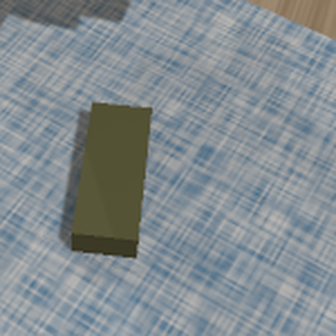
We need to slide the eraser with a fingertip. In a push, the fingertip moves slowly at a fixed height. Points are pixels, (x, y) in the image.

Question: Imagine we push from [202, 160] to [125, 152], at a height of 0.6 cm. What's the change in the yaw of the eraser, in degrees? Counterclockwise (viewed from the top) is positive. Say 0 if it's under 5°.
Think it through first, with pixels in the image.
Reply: In the image, it goes mostly left.
The center of mass is at [113, 177].
The push's line passes above the center of mass.
Pushing left, above the center of mass, turns it counterclockwise.
Answer: 35
